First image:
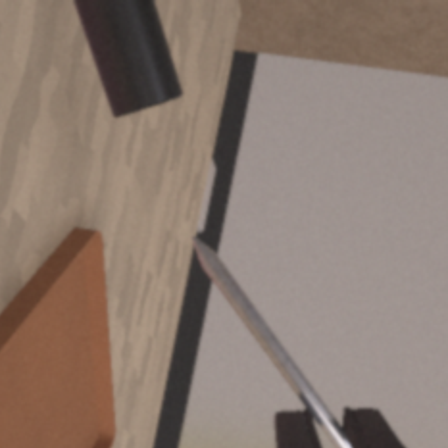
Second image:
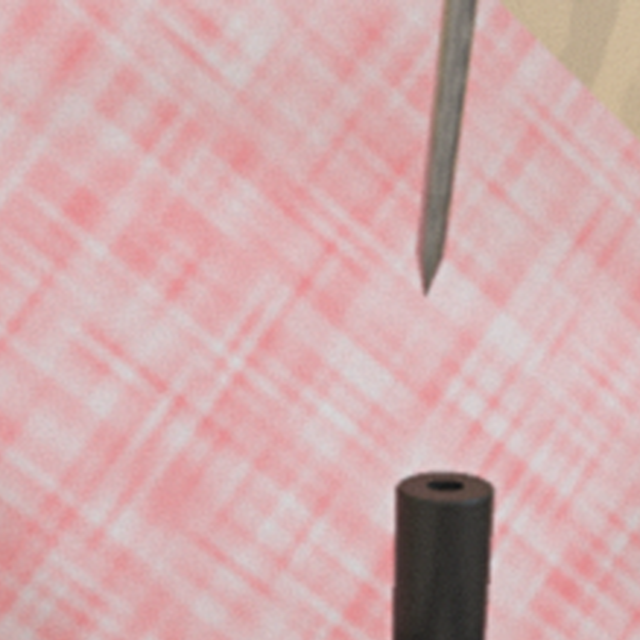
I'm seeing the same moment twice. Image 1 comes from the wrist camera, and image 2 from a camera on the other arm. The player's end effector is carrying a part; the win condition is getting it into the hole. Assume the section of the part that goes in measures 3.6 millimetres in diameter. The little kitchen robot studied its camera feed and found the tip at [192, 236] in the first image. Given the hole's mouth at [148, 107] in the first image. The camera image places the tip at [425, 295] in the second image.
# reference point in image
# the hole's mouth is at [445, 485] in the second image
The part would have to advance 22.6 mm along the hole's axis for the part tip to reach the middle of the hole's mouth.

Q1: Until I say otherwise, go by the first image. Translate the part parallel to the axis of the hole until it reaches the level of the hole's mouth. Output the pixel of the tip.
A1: [150, 106]
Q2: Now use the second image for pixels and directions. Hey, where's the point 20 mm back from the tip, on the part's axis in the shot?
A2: [446, 118]
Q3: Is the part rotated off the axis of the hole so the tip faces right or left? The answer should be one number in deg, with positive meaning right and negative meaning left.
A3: -5
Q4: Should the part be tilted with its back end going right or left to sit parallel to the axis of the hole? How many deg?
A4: 5° left
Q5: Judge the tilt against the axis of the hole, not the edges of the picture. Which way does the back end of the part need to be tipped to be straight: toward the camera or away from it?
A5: The back end needs to be tipped away from the camera.
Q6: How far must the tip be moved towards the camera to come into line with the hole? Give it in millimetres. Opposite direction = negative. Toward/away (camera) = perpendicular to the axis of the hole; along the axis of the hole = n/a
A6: -0.5
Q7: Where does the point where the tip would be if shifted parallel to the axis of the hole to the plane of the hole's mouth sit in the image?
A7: [418, 486]
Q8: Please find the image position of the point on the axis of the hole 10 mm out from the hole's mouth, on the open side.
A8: [449, 404]
